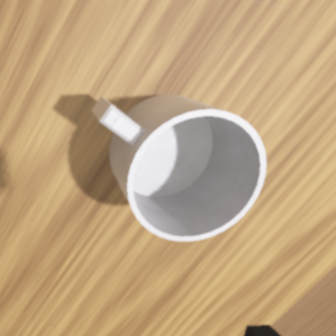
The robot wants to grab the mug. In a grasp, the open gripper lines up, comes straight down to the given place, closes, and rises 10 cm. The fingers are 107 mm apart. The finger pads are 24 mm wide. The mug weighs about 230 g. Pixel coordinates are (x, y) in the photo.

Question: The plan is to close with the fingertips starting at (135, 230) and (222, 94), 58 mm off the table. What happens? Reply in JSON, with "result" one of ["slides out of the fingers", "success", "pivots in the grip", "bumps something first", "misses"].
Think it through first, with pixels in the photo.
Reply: Way in: clear.
The fingers overlap it by 24 mm from their tips.
Width at the pads: 87 mm
Once gripped, the pads press on it about 5° from head-on.
Weight: about 230 g
Center of mass: (167, 156), 1 mm horizontally from the middle of where it's gripped
The pads can hold that.
Answer: {"result": "success"}
